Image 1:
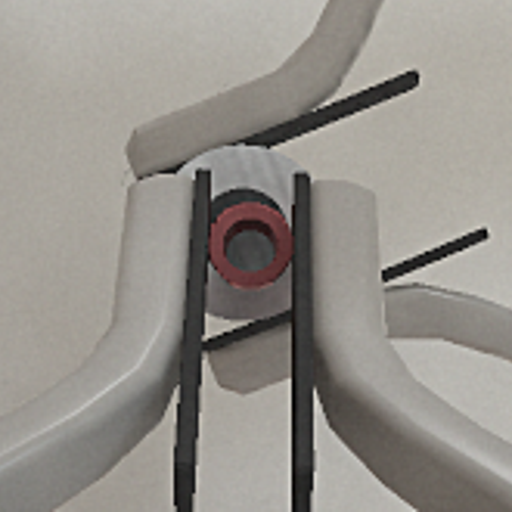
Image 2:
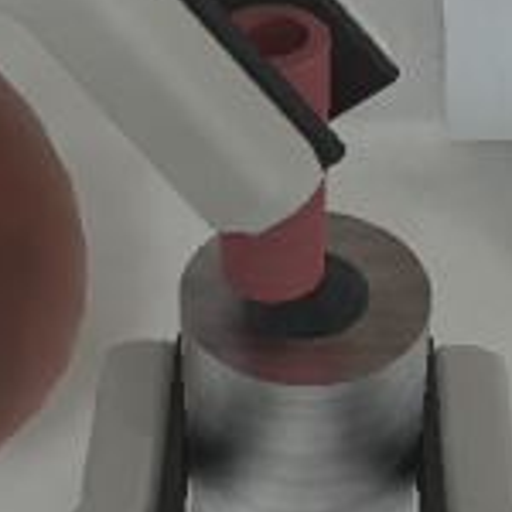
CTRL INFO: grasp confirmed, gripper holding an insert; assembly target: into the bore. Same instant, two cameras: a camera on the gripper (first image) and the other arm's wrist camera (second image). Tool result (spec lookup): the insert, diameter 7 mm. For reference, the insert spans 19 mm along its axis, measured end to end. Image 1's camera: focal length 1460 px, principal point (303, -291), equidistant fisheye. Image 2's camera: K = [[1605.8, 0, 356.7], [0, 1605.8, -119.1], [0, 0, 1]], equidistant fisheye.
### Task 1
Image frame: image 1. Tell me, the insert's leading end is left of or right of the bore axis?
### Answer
right

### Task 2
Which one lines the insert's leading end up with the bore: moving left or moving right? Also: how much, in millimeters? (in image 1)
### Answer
left, 0.7 mm

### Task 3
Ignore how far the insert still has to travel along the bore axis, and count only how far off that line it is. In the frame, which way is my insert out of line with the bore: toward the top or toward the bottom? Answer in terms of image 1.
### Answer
bottom

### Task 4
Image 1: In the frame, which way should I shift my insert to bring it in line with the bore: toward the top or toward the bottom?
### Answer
top
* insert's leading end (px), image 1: (250, 253)
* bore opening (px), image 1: (242, 232)
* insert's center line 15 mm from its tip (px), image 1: (250, 247)
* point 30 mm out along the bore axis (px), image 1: (240, 211)
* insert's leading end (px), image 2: (271, 265)
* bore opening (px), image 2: (305, 293)
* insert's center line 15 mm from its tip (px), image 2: (271, 87)
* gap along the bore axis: 2.5 mm
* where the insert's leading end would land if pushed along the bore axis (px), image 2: (272, 291)
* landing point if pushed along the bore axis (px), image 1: (250, 254)
